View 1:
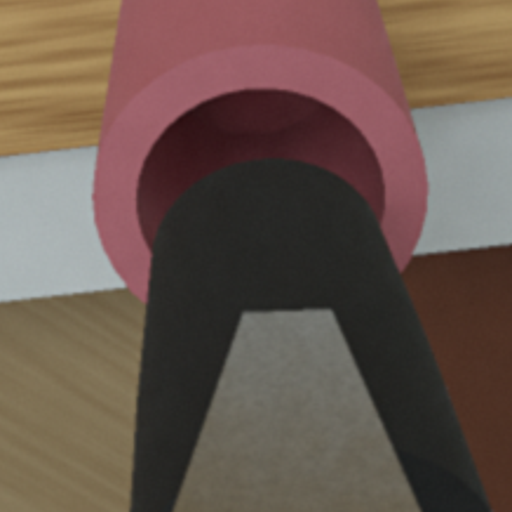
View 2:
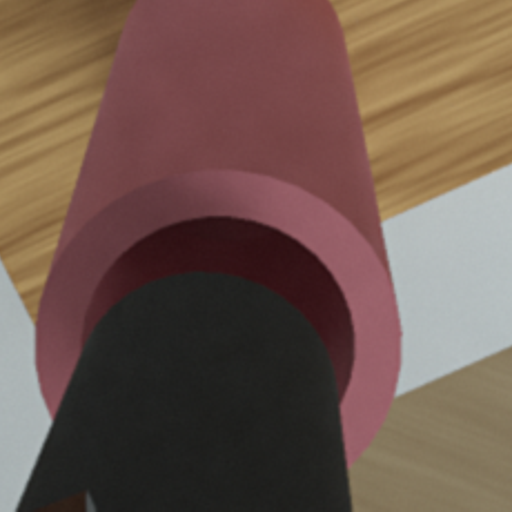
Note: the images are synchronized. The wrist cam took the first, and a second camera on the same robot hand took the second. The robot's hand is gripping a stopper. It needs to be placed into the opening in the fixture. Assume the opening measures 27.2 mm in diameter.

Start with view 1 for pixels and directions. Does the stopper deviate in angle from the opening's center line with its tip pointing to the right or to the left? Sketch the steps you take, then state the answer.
Tip at (268, 262)
10 mm back along its center line: (276, 318)
If it were straight, that would be at (272, 316)
The difference has a component of 4.3 px to the right
At about 10.31 px/mm, that's 4.3 / 10.31 = 0.4 mm
Its tail end leans asin(0.4 / 10) = 2° that way, so its tip points to the left
Answer: Left

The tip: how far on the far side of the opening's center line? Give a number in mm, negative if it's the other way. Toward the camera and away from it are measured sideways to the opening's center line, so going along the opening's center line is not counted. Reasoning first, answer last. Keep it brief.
View 1: tip at (268, 262), opening at (260, 204)
View 2: tip at (205, 398), opening at (218, 347)
Let g be the gap along the axis, d the offset away from view 1's camera, and s the offset to the right in view 1
s ≈ 0.3 mm
In view 1 it looks 6.1 mm out along the axis: 0.48 g + 0.88 d = 6.1
In view 2 it looks 4.2 mm out along the axis: 0.53 g - 0.77 d + 0.36 s = 4.2
Solving: g = 9.9 mm, d = 1.5 mm
Answer: 1.5

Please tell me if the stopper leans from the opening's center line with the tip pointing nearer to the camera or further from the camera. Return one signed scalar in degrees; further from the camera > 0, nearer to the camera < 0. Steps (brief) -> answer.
Tip at (268, 262)
10 mm back along its center line: (276, 318)
If it were straight, that would be at (272, 316)
The difference has a component of 1.8 px further from the camera
At about 8.62 px/mm, that's 1.8 / 8.62 = 0.2 mm
Its tail end leans asin(0.2 / 10) = 1° that way, so its tip points nearer to the camera
Answer: -1
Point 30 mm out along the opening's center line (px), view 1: (271, 365)
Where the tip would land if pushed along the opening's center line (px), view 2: (209, 335)
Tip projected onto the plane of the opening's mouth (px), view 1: (264, 216)
